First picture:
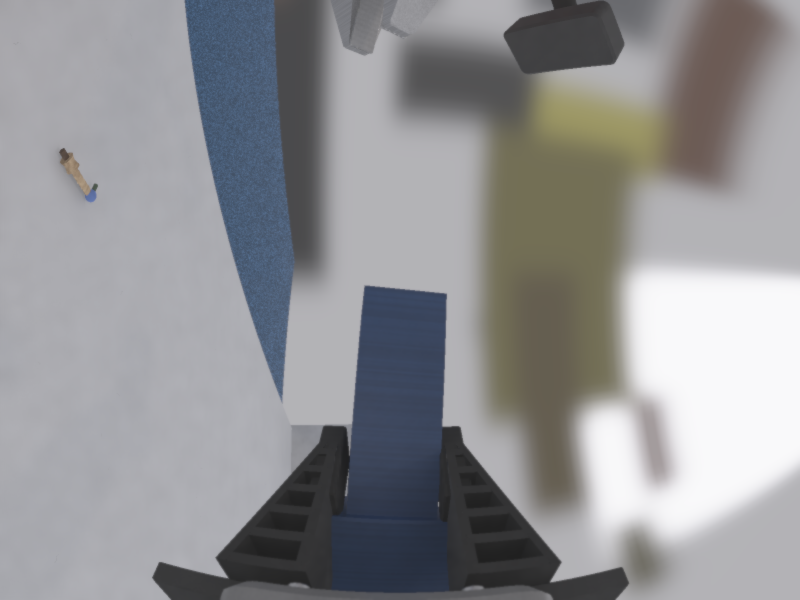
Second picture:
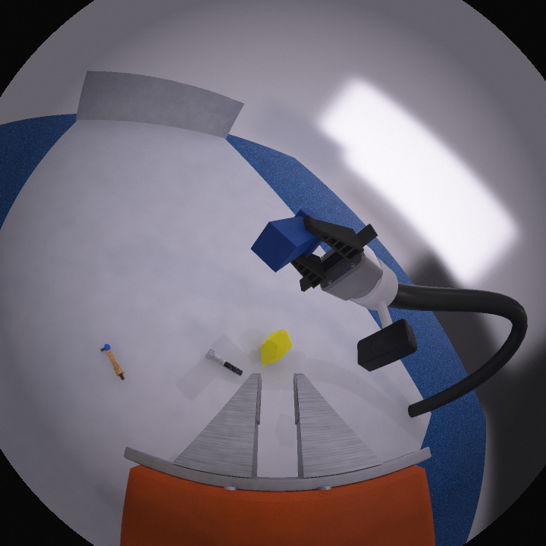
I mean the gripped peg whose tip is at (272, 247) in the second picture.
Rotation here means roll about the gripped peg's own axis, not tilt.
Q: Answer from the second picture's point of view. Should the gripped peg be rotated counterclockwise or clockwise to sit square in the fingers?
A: clockwise
